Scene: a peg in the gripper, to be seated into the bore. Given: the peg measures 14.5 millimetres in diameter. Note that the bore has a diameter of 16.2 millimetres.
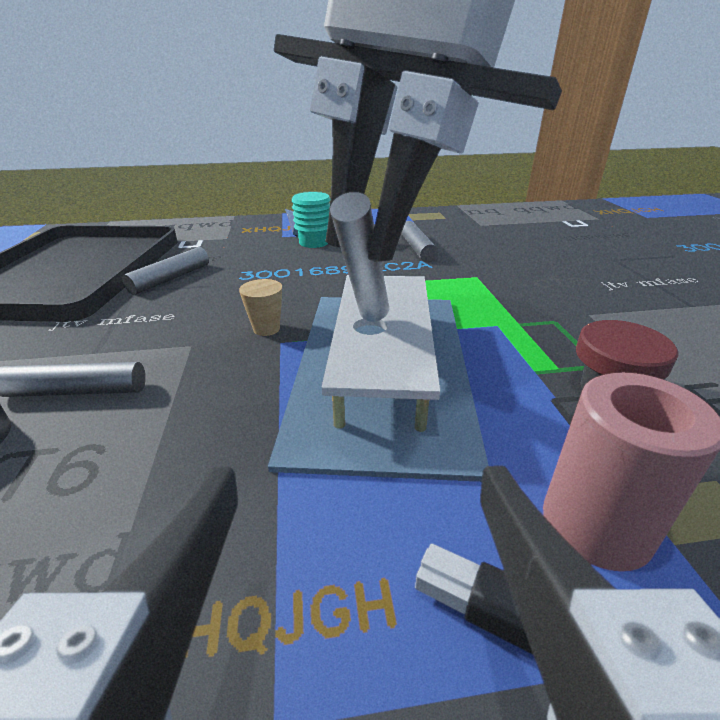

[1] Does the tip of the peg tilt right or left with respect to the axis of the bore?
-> right

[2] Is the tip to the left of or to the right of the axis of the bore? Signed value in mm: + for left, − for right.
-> -1.9

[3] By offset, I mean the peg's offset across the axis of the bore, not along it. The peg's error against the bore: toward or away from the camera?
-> Away

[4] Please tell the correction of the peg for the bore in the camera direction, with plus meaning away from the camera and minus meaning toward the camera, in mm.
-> -5.7 mm

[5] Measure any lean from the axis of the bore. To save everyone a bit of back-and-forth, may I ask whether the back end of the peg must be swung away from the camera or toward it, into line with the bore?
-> Away
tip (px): (374, 308)
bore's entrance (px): (370, 326)
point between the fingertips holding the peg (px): (358, 252)
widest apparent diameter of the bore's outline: 34 px
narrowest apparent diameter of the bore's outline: 17 px
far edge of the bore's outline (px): (370, 317)
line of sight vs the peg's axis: 37 degrees
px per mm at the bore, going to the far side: 1.1
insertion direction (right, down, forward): [0.01, 0.83, 0.56]
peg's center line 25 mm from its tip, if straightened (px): (374, 258)
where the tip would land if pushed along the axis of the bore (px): (374, 320)
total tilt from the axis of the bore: 28 degrees
